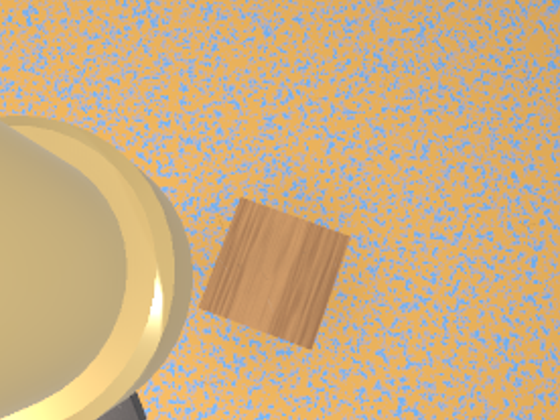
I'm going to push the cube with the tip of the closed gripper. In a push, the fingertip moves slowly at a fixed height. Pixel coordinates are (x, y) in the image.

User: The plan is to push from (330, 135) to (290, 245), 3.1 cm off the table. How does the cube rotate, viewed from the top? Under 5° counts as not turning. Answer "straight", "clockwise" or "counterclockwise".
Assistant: straight
